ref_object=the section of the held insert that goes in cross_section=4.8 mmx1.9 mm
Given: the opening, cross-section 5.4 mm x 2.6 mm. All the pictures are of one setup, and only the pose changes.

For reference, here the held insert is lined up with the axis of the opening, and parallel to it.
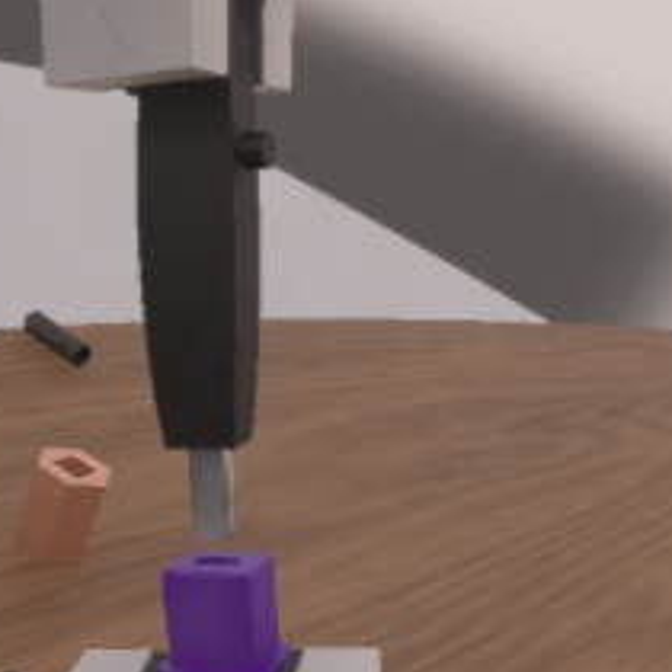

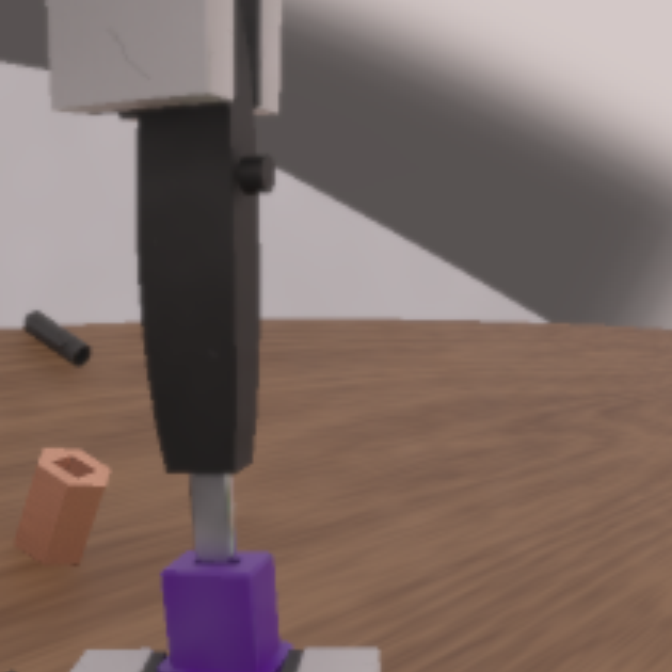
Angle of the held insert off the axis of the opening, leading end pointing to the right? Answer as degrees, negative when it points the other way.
0
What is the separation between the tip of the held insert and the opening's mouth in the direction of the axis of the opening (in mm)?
0.2 mm

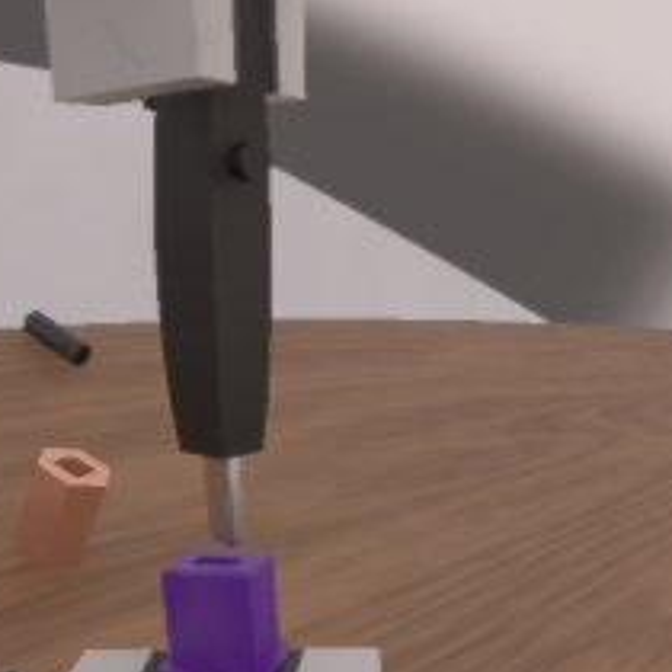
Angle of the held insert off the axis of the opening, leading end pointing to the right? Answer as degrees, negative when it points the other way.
0
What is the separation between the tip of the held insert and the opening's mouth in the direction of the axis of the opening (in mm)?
1.5 mm

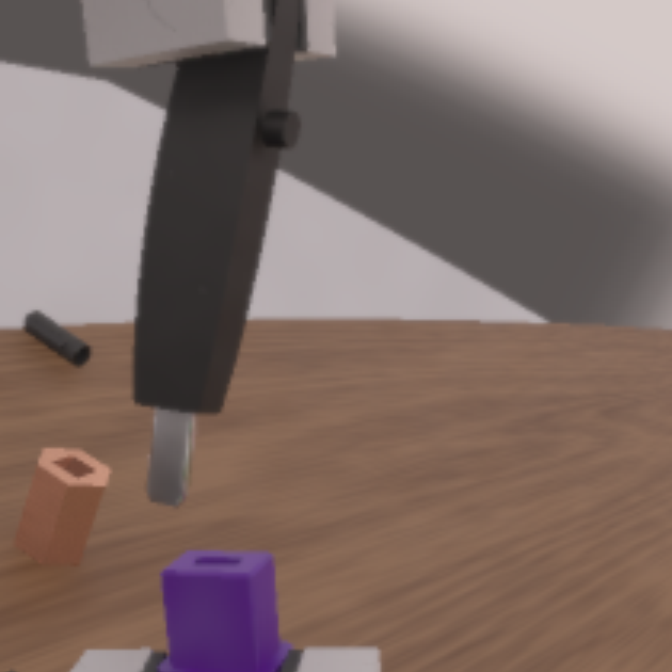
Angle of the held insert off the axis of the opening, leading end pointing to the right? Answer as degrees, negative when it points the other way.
-11
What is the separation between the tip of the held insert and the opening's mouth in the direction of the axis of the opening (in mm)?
6.8 mm

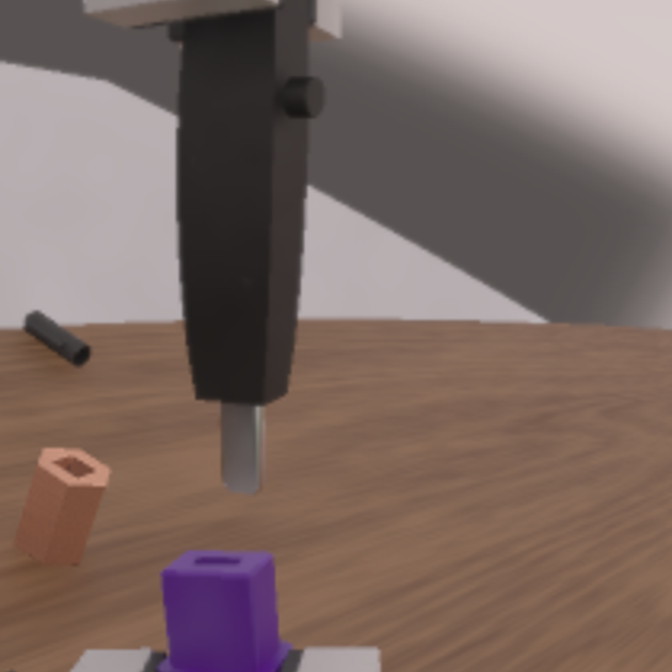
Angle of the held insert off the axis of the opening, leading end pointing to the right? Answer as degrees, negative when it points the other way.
-2
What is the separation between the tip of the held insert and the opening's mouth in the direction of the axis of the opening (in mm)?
8.0 mm

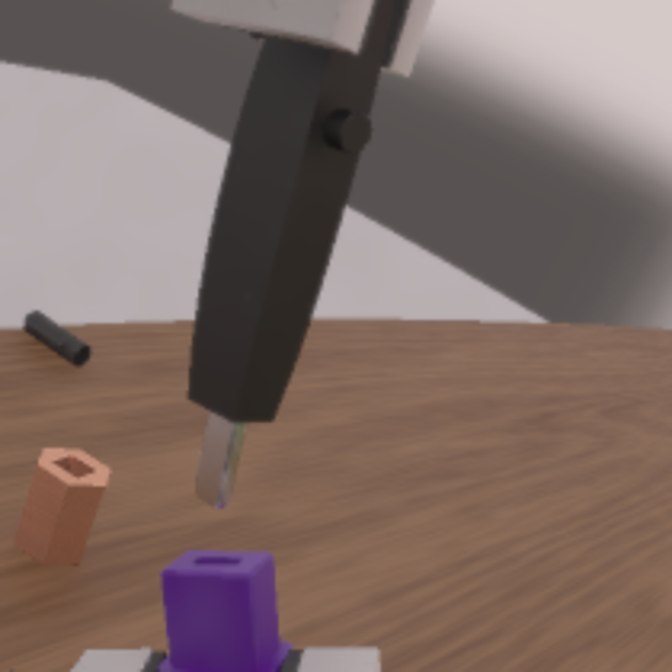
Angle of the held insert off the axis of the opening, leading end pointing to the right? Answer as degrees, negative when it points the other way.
-15
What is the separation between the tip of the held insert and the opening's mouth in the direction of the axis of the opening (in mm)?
7.0 mm

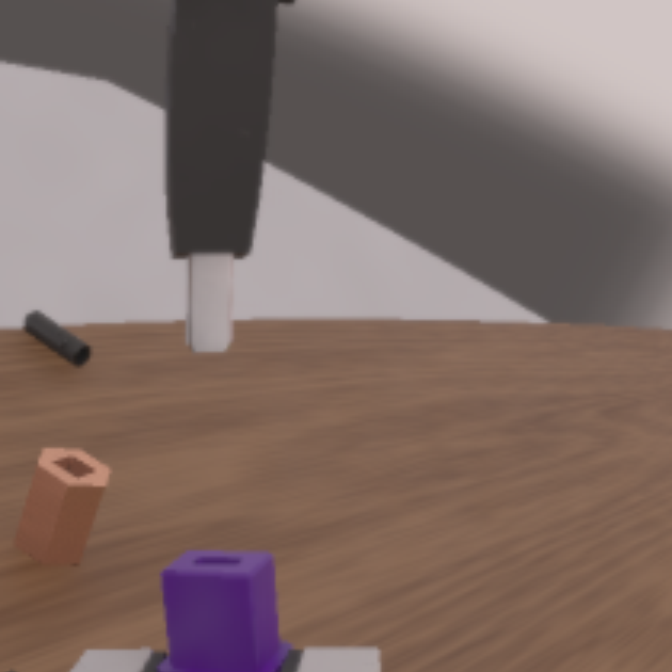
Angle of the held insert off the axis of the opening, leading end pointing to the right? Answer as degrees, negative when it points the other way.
-3
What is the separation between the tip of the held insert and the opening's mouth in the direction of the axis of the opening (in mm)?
22.7 mm

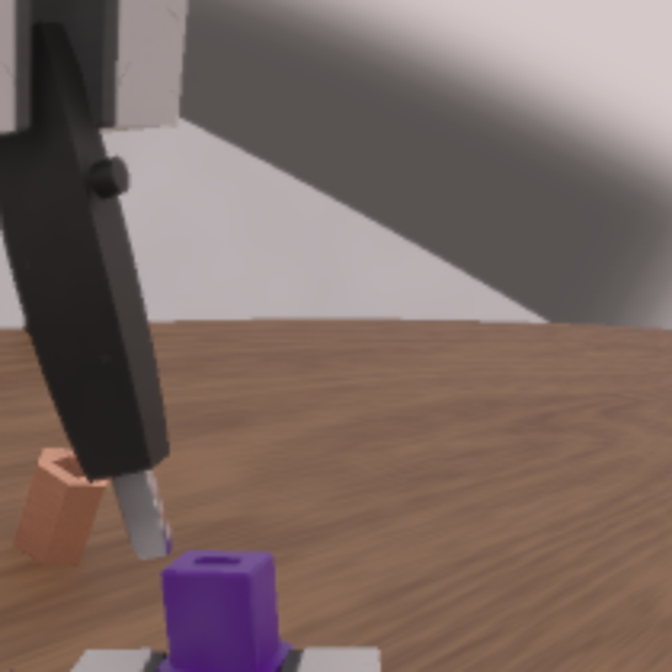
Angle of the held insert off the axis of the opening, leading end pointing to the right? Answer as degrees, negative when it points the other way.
+11
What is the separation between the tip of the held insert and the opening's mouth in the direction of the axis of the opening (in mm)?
0.5 mm
